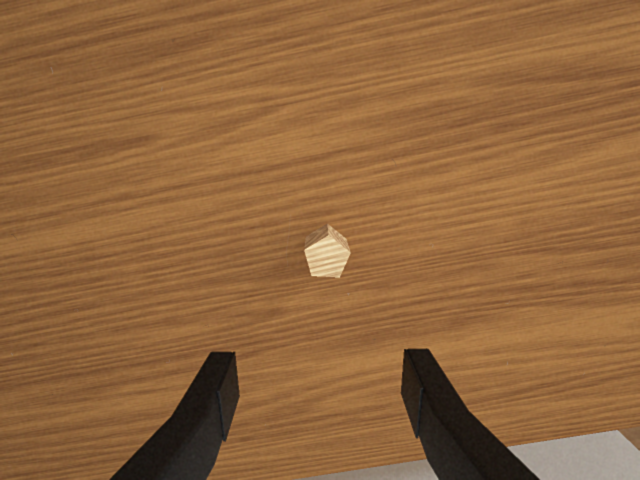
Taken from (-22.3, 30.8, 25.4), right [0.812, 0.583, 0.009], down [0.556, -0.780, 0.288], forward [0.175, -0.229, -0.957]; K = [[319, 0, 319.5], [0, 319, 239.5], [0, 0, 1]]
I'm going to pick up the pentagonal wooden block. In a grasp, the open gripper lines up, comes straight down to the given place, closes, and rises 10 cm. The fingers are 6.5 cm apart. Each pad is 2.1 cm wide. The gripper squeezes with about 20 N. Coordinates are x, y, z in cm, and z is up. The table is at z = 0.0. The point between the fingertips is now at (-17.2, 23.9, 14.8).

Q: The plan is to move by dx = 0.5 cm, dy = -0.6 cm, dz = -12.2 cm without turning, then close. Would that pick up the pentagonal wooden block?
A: Yes.

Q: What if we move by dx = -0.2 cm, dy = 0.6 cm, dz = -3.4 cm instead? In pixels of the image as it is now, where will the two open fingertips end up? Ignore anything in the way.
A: (255, 315) and (387, 313)

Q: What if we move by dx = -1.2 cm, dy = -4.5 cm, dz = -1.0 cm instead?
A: (169, 413) and (313, 410)

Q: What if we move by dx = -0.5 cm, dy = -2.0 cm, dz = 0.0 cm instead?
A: (200, 401) and (360, 399)

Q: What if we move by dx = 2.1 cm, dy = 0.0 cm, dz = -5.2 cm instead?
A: (292, 328) and (407, 326)

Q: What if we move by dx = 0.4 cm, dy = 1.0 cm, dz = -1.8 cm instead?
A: (266, 333) and (412, 331)

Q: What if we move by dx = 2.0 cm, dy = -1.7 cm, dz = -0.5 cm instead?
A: (258, 415) and (409, 413)

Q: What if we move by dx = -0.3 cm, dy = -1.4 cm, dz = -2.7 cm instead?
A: (230, 352) and (364, 350)

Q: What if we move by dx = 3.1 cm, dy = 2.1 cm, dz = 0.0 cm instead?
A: (333, 375) and (496, 372)
